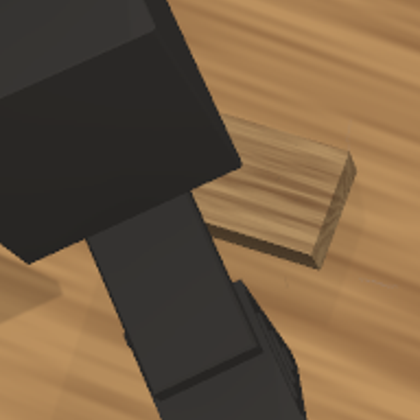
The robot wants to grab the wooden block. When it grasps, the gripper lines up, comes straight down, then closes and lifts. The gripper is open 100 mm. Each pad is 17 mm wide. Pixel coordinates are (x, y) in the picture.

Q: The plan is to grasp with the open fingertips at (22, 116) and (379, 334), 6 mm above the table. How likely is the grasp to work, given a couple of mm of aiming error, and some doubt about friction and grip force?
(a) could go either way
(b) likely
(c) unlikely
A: a
